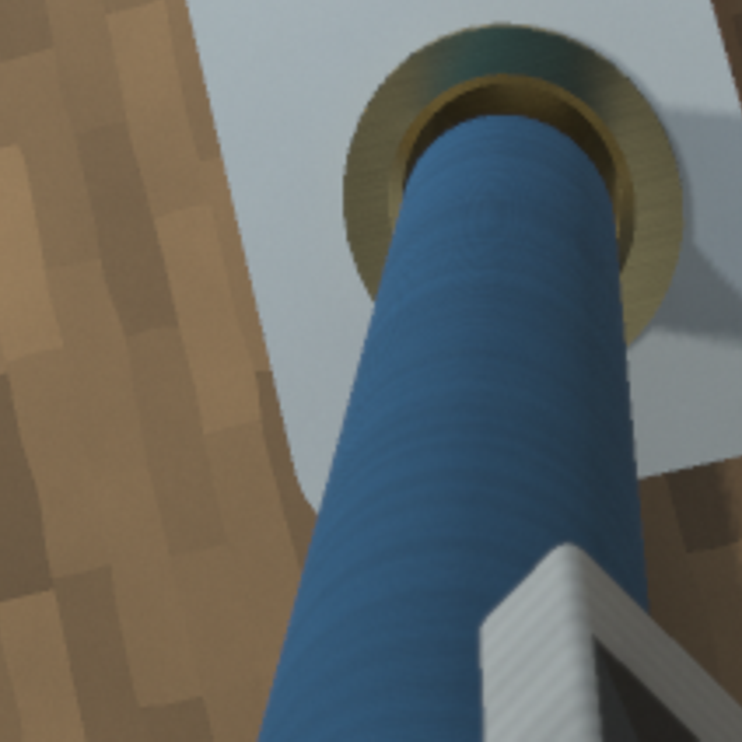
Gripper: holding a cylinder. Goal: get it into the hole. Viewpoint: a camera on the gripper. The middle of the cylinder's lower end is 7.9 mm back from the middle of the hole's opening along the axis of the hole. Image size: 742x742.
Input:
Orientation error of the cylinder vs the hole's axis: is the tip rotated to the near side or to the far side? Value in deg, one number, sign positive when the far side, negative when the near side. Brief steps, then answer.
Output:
Tip at (507, 227)
50 mm back along its center line: (486, 466)
If it were straight, that would be at (486, 463)
The difference has a component of 2.4 px to the far side
At about 10.44 px/mm, that's 2.4 / 10.44 = 0.2 mm
Its back end leans asin(0.2 / 50) = 0° that way
Answer: 0
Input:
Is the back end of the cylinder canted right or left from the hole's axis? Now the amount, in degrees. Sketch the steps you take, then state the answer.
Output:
Tip at (507, 227)
50 mm back along its center line: (486, 466)
If it were straight, that would be at (486, 463)
The difference has a component of 0.3 px right
At about 9.83 px/mm, that's 0.3 / 9.83 = 0.0 mm
Its back end leans asin(0.0 / 50) = 0° that way
Answer: 0°
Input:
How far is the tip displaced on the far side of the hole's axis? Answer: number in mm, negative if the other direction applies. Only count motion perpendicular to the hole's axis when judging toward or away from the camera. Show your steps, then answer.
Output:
Tip at (507, 227), hole at (510, 203)
Gap along the axis ≈ 7.9 mm
Pushed straight in, it lands at (509, 201)
Its miss has a component of 2.0 px to the near side
Scale that way ≈ 7.07 px/mm
Offset = 2.0 / 7.07 = 0.3 mm
Answer: -0.3
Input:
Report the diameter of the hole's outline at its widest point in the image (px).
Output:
236 px
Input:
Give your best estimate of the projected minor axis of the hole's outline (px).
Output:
217 px
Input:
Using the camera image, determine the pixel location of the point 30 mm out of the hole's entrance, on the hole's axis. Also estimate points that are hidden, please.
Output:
(501, 315)
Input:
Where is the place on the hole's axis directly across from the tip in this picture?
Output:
(508, 229)
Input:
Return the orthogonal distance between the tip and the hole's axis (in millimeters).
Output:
0.3 mm
